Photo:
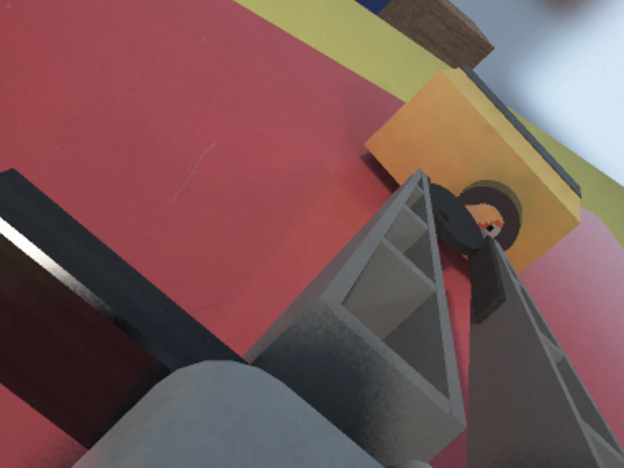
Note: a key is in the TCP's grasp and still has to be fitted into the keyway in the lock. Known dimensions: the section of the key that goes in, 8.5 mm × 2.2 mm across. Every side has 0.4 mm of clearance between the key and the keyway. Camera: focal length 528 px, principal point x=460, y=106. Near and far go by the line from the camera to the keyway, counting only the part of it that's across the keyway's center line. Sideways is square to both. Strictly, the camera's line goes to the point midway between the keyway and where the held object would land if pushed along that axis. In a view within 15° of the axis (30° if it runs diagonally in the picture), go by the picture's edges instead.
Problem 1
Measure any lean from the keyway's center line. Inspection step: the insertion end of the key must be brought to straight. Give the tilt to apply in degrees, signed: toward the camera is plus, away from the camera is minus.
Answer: 8°
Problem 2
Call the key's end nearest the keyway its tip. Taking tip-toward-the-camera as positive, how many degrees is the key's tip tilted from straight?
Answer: -8 degrees
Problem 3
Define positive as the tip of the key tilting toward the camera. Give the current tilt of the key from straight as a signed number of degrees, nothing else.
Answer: -8
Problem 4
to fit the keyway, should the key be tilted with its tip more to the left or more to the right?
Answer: left
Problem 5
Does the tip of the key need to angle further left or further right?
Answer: Further left
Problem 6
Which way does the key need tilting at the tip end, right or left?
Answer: Left
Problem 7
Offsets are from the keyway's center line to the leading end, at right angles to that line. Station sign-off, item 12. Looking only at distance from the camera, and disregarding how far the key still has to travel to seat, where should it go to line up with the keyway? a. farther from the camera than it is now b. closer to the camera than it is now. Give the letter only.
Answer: a
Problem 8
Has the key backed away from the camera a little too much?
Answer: No
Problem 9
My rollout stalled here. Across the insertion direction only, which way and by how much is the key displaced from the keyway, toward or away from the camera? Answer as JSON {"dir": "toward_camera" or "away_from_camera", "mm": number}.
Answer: {"dir": "toward_camera", "mm": 8.8}
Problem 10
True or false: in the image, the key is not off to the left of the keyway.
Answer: True
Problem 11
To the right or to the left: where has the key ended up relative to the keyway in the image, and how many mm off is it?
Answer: To the right, 3.9 mm
